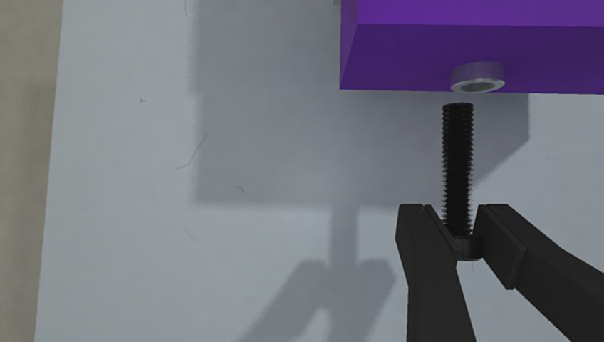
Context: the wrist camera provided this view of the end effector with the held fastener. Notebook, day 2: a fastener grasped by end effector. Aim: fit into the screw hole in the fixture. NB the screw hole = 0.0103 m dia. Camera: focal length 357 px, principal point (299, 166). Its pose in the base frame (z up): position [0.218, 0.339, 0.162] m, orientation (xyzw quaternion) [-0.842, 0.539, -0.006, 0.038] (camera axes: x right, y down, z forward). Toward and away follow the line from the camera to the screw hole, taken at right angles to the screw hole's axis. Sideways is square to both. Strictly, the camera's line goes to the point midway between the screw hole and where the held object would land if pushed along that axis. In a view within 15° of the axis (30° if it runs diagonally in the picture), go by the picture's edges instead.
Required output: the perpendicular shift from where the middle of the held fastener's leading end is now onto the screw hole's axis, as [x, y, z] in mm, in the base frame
[1.6, -3.7, 4.7]
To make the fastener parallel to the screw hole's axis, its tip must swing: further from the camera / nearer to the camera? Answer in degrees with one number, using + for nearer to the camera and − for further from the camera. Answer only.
0
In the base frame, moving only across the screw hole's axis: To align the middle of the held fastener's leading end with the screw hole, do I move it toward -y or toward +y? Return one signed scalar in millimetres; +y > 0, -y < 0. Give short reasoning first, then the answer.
Move to the right ≈ 5.6 mm, along [0.36, -0.84, 0.40]
Move further from the camera ≈ -2.7 mm, along [0.16, -0.36, -0.92]
y: 5.6 × -0.84 + -2.7 × -0.36 = -3.7 mm
Answer: -3.7
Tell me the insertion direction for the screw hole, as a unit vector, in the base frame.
[0.92, 0.39, 0.00]
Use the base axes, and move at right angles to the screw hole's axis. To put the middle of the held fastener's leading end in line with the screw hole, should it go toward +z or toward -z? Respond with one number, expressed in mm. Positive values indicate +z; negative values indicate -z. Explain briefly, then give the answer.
Move to the right ≈ 5.6 mm, along [0.36, -0.84, 0.40]
Move further from the camera ≈ -2.7 mm, along [0.16, -0.36, -0.92]
z: 5.6 × 0.4 + -2.7 × -0.92 = 4.7 mm
Answer: 4.7
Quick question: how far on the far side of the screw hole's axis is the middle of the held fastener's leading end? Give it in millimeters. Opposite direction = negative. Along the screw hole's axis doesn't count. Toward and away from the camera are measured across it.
2.7
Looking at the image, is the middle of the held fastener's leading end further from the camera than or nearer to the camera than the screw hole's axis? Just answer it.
Further
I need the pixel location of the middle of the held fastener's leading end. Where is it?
(457, 105)
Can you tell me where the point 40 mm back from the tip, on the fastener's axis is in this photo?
(456, 228)
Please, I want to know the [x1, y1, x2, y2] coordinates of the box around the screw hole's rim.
[459, 82, 495, 91]
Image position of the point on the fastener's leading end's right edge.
(474, 104)
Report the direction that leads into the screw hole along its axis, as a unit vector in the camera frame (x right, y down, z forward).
[0.03, -1.00, 0.07]
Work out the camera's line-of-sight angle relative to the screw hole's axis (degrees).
75°
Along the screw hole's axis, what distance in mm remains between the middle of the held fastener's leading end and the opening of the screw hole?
4.8 mm
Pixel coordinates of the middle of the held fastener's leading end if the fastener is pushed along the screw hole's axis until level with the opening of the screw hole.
(457, 91)
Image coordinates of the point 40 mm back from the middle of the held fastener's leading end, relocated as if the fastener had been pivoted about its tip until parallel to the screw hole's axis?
(458, 229)
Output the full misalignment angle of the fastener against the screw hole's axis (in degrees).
1°
